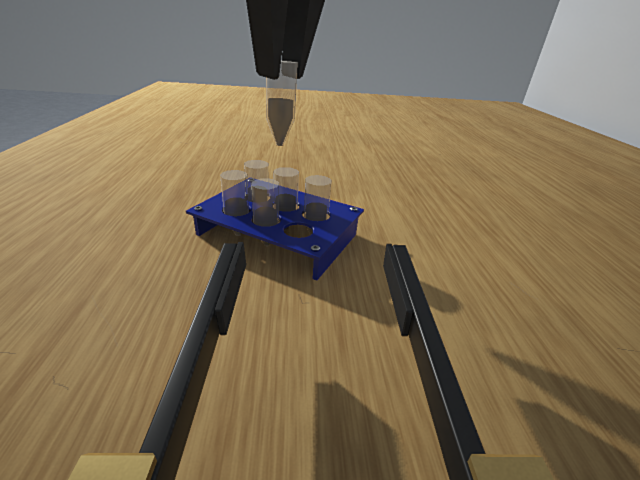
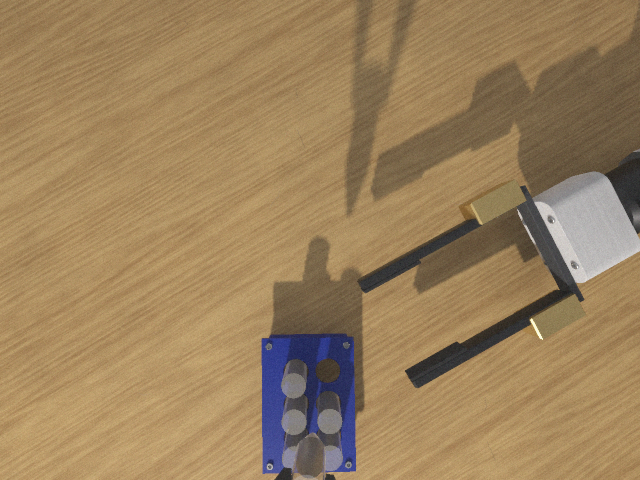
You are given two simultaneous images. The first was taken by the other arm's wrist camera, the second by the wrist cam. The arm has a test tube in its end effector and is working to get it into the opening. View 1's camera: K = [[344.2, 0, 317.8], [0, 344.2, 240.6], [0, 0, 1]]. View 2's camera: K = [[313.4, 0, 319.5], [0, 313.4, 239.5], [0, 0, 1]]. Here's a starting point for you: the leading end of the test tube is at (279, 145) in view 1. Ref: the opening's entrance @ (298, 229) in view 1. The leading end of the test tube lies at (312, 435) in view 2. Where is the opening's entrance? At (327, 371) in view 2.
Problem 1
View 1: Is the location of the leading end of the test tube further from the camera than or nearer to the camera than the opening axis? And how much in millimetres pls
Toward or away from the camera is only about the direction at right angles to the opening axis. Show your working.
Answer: View 1: tip at (279, 145), opening at (298, 229)
View 2: tip at (312, 435), opening at (327, 371)
Let g be the gap along the axis, d the offset away from view 1's camera, and s the offset to the right in view 1
s ≈ -11.8 mm
In view 1 it looks 48.0 mm out along the axis: 0.86 g + 0.51 d + 0.02 s = 48.0
In view 2 it looks -12.4 mm across the axis (right is positive): -0.9 d - 0.44 s = -12.4
Solving: g = 44.5 mm, d = 19.5 mm
Answer: 19.5 mm further
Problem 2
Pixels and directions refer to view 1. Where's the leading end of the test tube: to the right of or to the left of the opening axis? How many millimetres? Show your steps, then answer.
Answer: Tip at (279, 145), opening at (298, 229)
Gap along the axis ≈ 44.4 mm
Pushed straight in, it lands at (279, 213)
Its miss has a component of 19.0 px to the left
Scale that way ≈ 1.61 px/mm
Offset = 19.0 / 1.61 = 11.8 mm
Answer: 11.8 mm left
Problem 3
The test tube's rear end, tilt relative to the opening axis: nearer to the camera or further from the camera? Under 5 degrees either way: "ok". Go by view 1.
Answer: ok
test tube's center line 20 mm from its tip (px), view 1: (280, 108)
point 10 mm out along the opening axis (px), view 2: (328, 376)
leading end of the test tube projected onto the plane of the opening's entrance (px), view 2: (313, 399)
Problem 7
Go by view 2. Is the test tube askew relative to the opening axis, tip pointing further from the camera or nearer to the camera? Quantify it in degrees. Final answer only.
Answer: 1 degree nearer
